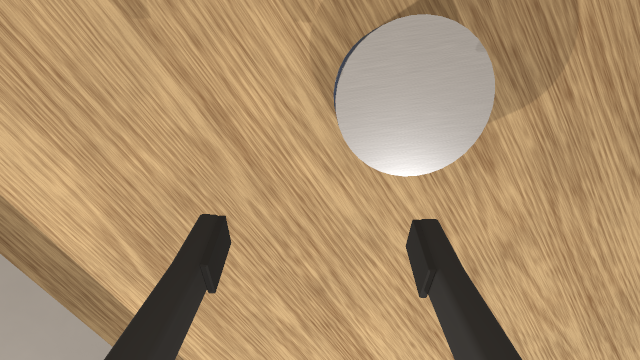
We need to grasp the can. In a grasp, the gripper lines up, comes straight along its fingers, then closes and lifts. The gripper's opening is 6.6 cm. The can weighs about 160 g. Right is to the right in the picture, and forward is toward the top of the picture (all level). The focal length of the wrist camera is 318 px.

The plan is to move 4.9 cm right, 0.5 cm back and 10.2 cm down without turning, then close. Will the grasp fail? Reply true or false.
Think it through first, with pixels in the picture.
Open fingertips: (344, 158) and (442, 160)
Their height above the table: 0.6 cm
Way in: clear.
The fingers overlap it by 2.8 cm from their tips.
They meet a corner or a slope.
That's too steep for friction to hold.
Answer: true
